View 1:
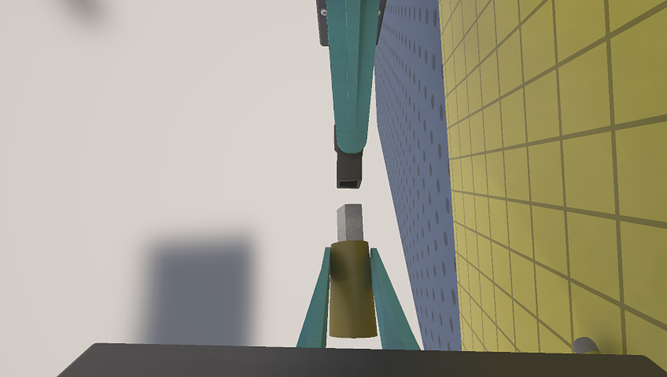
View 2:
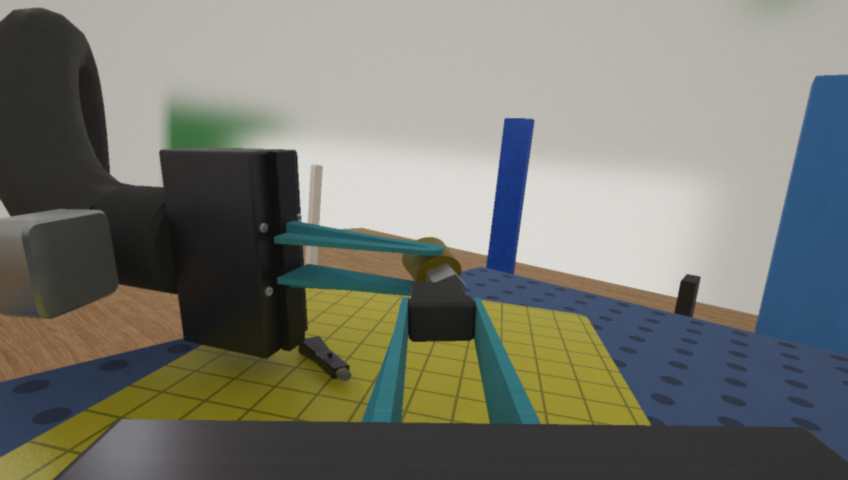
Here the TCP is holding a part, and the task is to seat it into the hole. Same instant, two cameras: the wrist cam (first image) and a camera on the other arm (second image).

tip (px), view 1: (347,207)
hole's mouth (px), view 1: (348,184)
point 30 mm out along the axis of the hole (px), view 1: (348,248)
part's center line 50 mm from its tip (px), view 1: (352,316)
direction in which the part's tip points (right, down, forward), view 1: [-0.02, -0.95, 0.31]
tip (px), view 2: (447,285)
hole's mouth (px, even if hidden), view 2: (435,295)
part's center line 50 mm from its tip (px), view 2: (427,258)
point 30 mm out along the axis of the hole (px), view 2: (430,272)
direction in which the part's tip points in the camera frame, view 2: [0.17, 0.19, -0.97]
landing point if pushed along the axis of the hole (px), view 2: (450,294)
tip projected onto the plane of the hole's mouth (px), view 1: (348,187)
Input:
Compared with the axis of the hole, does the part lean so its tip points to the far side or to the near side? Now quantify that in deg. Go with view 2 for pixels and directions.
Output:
near side, 1 degree
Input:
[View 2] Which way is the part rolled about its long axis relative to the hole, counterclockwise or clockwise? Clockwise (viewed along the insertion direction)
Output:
clockwise
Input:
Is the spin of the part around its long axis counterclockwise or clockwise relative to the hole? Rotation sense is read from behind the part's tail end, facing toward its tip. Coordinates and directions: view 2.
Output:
clockwise
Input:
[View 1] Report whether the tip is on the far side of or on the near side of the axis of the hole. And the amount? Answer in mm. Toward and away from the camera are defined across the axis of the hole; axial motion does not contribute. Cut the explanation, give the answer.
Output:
far side, 5.8 mm
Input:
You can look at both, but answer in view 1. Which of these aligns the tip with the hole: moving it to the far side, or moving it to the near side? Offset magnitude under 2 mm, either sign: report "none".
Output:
near side
